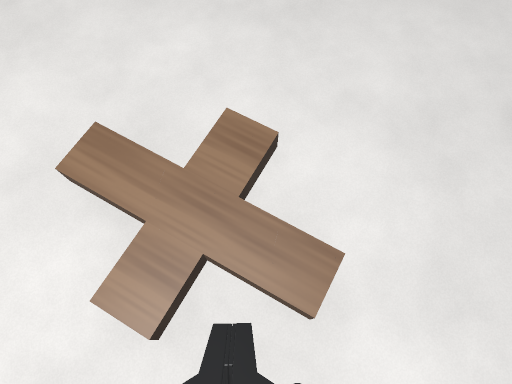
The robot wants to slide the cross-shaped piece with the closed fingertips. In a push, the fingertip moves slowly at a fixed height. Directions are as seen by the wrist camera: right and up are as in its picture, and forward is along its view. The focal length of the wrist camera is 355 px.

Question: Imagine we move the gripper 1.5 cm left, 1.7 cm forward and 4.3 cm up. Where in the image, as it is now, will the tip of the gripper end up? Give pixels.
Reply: (201, 233)

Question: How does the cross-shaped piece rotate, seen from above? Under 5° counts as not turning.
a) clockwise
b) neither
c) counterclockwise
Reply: b
